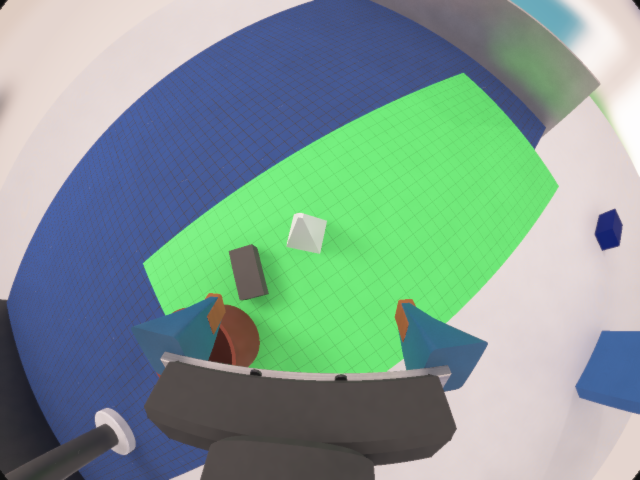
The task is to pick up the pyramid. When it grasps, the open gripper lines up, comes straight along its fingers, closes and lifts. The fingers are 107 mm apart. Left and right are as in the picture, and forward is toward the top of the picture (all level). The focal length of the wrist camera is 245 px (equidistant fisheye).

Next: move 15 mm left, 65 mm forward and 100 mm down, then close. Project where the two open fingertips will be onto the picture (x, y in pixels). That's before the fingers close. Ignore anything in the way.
(251, 236) and (352, 238)

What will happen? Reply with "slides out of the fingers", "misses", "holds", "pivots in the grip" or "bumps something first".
slides out of the fingers

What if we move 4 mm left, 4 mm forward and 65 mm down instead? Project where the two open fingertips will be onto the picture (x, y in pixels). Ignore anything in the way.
(248, 296) and (370, 299)

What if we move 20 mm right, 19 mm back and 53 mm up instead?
(217, 354) and (469, 353)
